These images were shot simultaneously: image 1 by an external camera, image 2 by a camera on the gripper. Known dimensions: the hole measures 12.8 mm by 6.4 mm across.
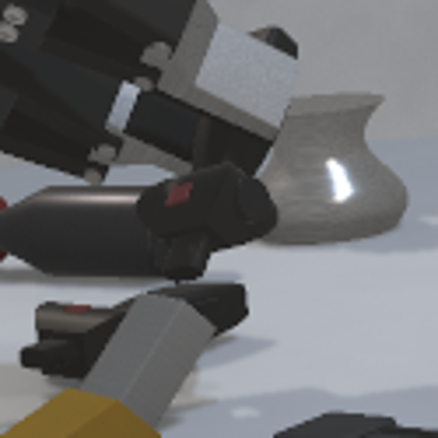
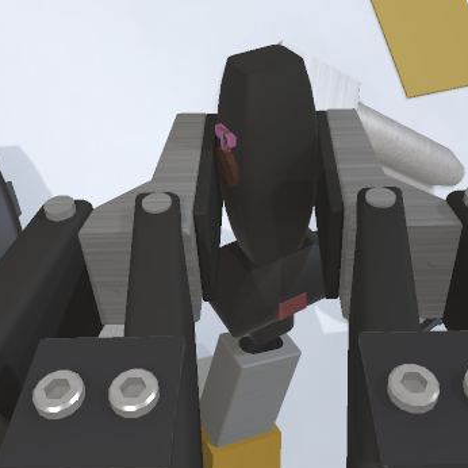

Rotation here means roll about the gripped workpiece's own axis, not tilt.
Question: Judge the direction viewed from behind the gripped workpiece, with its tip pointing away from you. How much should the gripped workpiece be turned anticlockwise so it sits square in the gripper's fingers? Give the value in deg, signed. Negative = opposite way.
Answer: -30.0
